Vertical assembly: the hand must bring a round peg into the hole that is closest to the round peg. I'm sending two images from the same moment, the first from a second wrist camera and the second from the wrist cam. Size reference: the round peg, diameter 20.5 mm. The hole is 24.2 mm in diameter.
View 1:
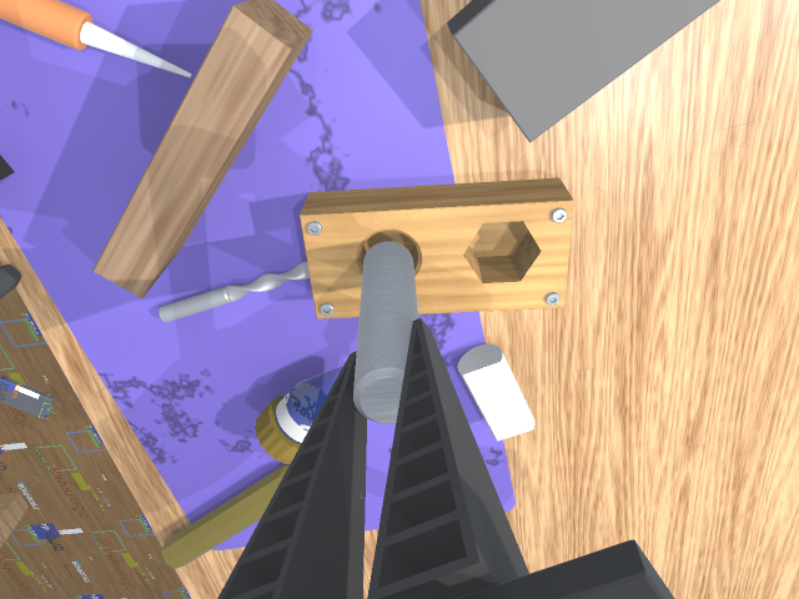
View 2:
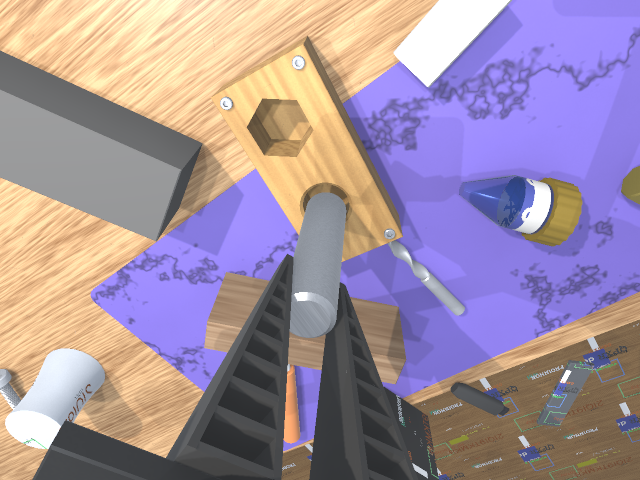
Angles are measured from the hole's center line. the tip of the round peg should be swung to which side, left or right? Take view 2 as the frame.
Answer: left
